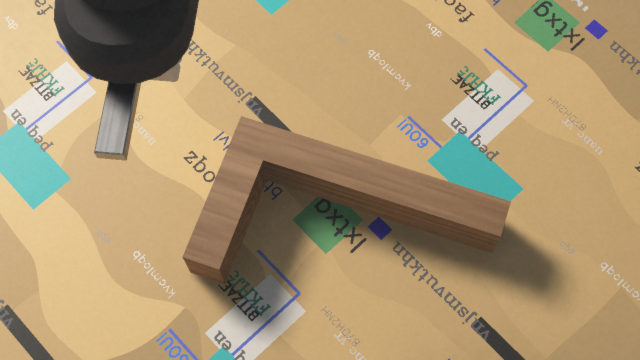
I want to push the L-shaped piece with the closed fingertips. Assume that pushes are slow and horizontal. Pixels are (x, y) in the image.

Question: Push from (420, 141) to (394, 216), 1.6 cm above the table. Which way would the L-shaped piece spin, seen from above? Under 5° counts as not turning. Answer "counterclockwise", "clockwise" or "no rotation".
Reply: clockwise
